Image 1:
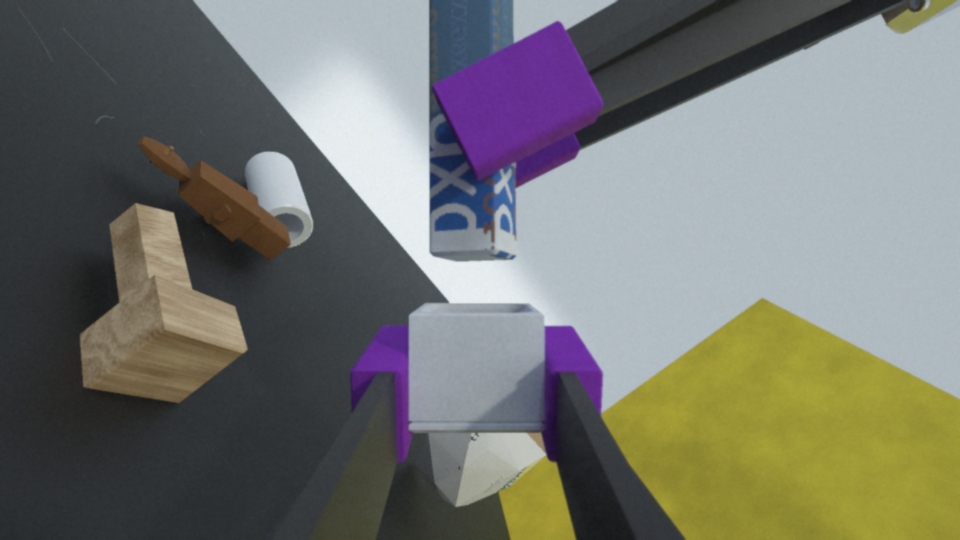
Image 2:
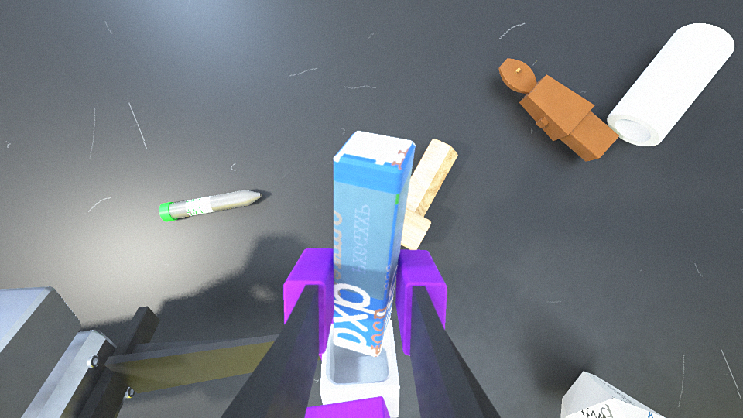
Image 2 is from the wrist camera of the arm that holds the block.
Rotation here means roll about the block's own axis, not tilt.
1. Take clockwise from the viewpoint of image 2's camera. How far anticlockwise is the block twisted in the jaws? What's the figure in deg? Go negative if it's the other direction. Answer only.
-16
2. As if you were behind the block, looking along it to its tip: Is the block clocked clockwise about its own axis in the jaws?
Yes
